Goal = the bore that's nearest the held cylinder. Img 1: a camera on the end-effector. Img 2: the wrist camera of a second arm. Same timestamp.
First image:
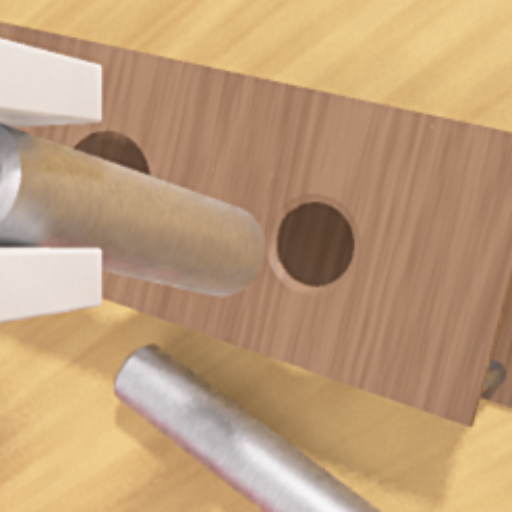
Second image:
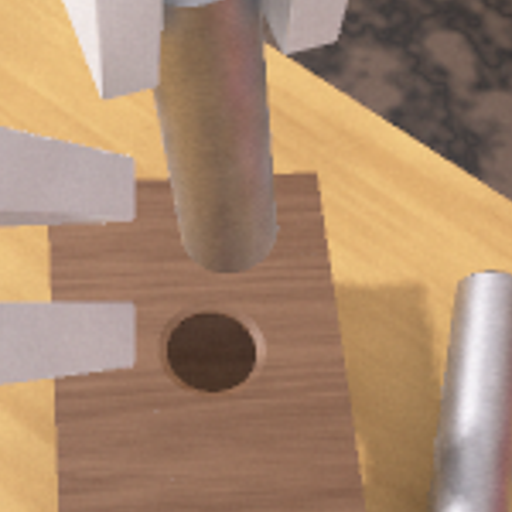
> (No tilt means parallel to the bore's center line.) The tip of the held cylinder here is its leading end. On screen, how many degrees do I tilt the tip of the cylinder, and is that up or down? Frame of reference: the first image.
9°, up
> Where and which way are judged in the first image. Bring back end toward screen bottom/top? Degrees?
Toward screen bottom, 9°
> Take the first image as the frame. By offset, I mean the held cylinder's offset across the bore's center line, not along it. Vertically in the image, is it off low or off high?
Low
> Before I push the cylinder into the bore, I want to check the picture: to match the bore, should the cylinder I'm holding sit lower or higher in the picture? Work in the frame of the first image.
higher
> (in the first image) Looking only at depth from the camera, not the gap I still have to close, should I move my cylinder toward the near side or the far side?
Toward the far side.
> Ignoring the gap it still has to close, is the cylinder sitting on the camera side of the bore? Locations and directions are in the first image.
Yes
